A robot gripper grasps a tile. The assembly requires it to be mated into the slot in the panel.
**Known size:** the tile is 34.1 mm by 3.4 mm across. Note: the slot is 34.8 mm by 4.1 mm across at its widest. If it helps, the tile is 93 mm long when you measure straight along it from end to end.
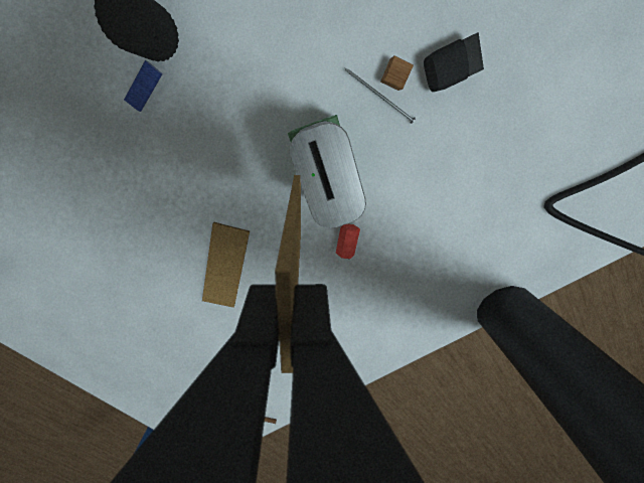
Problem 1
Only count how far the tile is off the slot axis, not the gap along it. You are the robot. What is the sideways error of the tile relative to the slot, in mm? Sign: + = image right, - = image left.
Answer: -14.1 mm
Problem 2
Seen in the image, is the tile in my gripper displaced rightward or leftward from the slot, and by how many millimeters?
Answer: Leftward, 14.1 mm
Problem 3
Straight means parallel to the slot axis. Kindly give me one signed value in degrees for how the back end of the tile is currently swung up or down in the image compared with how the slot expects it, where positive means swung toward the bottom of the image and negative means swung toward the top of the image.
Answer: +2°
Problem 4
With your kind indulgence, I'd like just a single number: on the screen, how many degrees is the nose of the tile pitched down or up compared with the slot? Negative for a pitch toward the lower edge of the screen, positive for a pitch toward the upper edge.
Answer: +2°
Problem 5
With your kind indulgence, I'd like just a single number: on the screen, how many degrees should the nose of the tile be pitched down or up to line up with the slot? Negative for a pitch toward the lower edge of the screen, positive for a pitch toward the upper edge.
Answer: -2°
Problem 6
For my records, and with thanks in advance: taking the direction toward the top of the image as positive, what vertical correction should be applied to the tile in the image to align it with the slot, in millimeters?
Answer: +16.1 mm
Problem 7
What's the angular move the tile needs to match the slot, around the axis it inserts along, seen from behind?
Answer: 20 degrees counterclockwise
